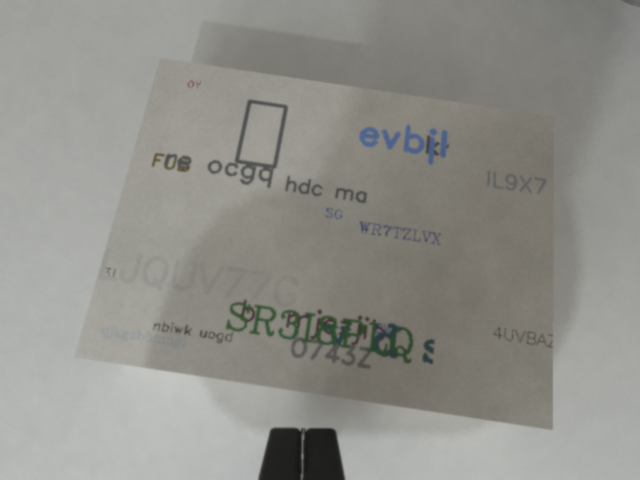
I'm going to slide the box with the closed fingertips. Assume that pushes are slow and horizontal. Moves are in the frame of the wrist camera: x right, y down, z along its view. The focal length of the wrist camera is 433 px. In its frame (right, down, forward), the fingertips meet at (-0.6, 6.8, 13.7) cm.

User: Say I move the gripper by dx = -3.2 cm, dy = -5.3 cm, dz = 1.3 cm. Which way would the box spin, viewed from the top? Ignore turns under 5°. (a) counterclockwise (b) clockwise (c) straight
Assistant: b
